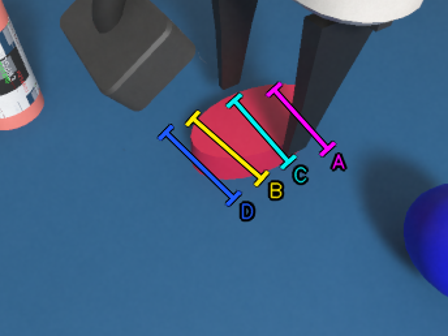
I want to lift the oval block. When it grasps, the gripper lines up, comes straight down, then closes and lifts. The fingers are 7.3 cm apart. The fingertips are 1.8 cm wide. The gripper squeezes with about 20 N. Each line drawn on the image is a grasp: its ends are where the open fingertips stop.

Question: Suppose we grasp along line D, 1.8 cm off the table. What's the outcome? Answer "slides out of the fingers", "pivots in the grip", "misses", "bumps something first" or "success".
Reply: slides out of the fingers
